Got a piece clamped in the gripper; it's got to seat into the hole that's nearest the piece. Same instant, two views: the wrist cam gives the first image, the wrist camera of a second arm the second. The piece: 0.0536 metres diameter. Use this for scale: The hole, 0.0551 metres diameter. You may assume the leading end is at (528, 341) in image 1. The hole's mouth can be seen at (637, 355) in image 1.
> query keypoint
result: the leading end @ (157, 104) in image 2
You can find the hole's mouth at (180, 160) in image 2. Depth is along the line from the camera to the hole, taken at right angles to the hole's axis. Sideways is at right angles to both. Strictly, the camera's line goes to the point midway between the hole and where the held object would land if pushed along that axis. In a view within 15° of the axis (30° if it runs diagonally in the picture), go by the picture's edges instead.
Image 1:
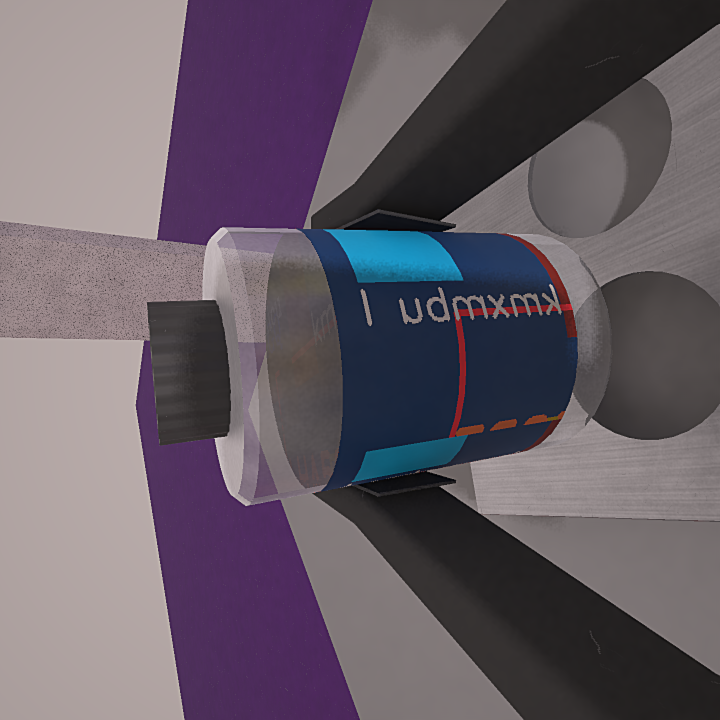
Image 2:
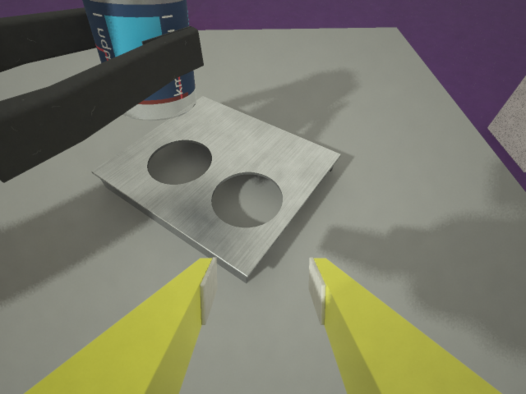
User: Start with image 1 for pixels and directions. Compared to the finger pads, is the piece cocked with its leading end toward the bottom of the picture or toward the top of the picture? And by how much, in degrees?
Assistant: Up, 5°
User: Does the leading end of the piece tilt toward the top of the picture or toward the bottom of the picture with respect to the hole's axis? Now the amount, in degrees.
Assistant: Up, 5°
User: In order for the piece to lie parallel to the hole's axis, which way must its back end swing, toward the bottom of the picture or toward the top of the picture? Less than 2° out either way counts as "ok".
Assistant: Up
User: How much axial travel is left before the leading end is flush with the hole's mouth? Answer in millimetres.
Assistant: 59.3 mm
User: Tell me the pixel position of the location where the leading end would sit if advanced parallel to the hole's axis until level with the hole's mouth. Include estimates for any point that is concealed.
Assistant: (652, 345)
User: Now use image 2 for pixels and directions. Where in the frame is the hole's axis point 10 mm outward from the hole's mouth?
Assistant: (177, 152)
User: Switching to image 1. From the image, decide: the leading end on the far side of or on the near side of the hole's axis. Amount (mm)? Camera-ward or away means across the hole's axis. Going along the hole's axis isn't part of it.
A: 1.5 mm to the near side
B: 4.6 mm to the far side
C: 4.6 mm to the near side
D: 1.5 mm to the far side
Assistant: C
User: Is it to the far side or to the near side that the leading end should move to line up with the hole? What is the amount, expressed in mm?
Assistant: Far side, 4.6 mm
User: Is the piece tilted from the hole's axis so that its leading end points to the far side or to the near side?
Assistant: Near side
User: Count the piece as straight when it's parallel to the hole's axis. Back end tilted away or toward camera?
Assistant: away
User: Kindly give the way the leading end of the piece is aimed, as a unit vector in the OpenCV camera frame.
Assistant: [0.92, -0.08, 0.39]
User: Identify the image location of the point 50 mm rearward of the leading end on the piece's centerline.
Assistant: (348, 357)
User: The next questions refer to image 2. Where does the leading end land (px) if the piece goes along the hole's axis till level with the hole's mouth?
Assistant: (177, 165)
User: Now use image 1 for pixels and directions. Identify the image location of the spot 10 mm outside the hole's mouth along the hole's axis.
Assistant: (620, 355)
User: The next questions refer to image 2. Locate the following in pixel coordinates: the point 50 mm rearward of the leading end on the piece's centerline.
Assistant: (140, 20)
